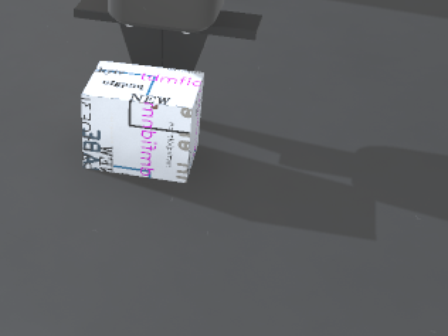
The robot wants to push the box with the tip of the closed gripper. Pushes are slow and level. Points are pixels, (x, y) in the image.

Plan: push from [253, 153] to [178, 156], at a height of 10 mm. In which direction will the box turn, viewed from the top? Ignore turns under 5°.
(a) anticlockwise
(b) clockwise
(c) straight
b

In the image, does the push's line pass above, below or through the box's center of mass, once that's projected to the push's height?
Below it

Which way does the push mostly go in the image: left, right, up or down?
left
